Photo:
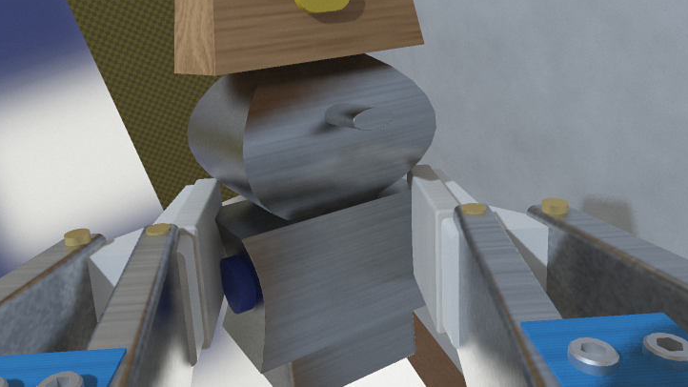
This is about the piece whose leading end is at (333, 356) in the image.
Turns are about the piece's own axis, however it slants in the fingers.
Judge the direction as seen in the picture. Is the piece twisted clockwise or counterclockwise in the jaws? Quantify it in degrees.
28° counterclockwise

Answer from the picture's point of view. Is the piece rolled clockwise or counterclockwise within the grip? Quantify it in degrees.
28° counterclockwise

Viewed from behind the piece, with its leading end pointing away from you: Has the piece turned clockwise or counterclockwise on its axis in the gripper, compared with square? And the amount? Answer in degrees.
28° counterclockwise
